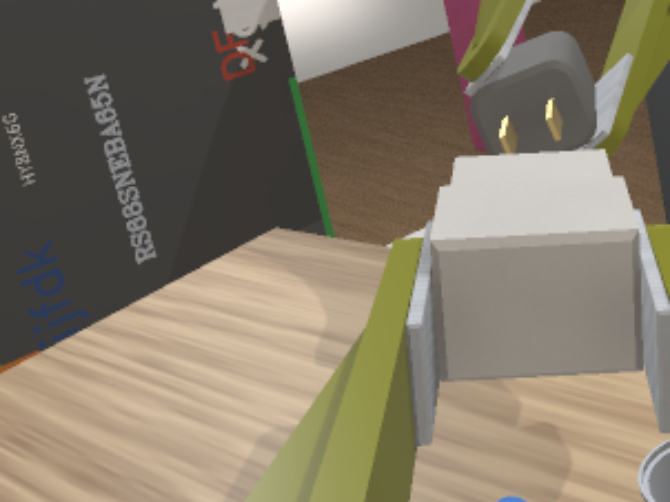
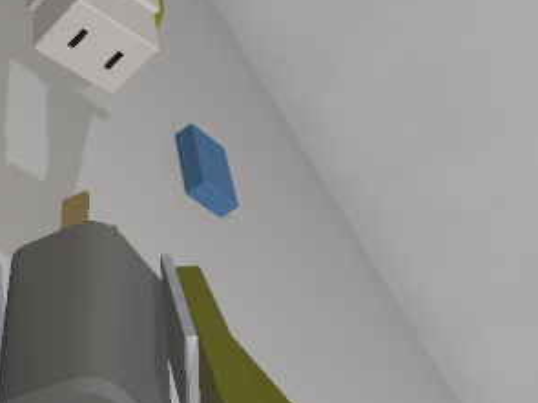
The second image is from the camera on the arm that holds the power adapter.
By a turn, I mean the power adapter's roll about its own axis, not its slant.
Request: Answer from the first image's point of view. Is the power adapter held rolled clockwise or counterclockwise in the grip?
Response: Clockwise

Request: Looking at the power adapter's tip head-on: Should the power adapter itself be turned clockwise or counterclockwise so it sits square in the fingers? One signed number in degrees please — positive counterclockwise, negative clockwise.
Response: 30
